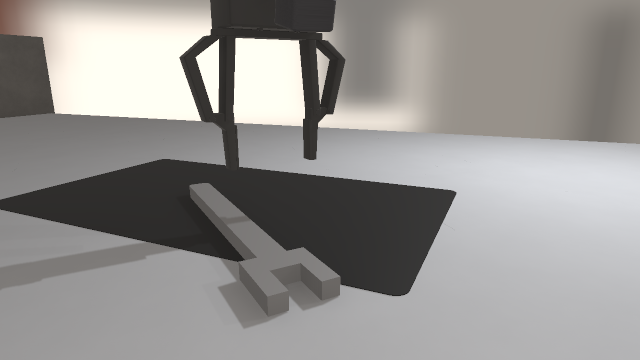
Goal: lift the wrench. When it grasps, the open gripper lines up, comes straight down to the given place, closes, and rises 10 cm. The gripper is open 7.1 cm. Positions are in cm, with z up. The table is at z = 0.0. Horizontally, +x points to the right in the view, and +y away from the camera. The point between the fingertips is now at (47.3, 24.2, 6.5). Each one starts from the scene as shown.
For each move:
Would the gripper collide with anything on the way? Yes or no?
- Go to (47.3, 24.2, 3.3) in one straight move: No
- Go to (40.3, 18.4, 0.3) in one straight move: Yes
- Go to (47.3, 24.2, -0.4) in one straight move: Yes
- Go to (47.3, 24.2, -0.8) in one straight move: Yes
